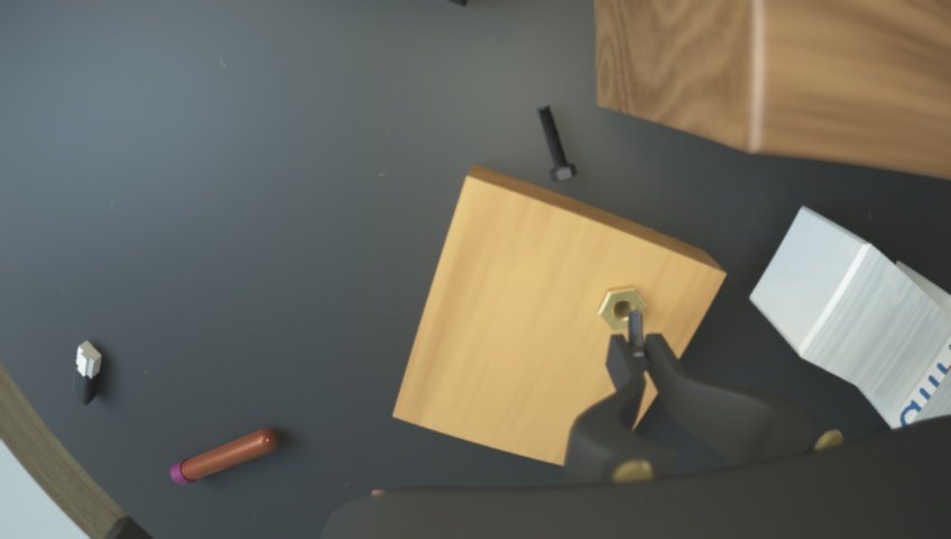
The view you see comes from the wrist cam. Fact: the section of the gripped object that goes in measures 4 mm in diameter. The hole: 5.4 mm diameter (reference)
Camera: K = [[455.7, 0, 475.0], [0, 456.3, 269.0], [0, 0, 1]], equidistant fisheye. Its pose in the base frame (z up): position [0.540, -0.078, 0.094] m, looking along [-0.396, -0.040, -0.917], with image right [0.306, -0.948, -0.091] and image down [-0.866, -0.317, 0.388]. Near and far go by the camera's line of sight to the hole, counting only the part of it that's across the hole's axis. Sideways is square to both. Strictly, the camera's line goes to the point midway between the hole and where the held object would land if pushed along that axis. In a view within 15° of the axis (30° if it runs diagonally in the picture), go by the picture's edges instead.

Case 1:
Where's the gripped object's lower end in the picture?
(635, 315)

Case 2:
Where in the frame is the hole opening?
(623, 310)

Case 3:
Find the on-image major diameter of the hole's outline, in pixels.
21 px

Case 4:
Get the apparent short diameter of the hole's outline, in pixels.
18 px

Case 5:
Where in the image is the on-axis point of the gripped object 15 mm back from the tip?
(636, 351)

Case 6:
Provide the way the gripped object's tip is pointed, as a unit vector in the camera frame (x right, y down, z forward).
[0.27, -0.48, 0.83]

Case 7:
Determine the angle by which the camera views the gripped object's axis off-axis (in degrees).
35°

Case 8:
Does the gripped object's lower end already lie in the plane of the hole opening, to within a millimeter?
Yes

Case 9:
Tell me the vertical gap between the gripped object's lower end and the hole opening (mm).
0.5 mm

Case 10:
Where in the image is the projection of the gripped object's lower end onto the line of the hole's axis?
(623, 311)

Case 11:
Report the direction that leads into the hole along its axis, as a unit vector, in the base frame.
[0.00, 0.00, -1.00]

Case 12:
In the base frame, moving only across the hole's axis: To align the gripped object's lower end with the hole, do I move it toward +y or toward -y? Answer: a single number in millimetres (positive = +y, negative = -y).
3.5

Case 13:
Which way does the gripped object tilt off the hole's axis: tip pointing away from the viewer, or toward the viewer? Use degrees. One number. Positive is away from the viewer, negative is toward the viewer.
-1

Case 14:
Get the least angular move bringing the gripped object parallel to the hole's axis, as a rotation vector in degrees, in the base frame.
[8, 10, 0]

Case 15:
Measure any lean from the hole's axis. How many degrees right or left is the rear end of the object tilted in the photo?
13° left.

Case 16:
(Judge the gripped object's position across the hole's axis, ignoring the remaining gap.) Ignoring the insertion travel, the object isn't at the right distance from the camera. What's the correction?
Bring it closer to the camera.

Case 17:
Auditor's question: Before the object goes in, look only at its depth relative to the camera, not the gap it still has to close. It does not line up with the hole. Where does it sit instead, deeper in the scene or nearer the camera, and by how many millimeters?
Deeper in the scene, 2.7 mm

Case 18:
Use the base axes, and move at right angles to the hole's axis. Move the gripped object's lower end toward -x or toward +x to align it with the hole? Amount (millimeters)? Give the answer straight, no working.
+x, 0.1 mm
